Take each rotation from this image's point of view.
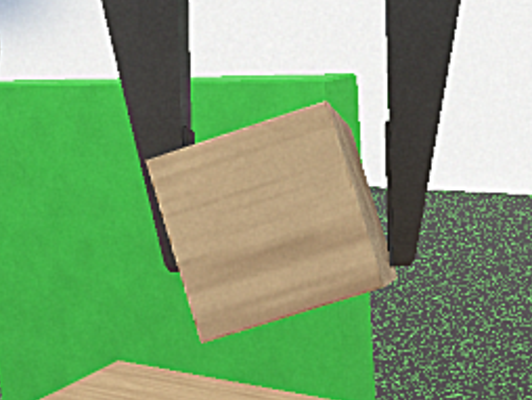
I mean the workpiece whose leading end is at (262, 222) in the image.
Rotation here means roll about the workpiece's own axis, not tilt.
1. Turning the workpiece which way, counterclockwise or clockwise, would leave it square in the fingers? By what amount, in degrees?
16° clockwise

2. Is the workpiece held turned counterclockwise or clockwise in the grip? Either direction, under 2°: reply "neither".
counterclockwise
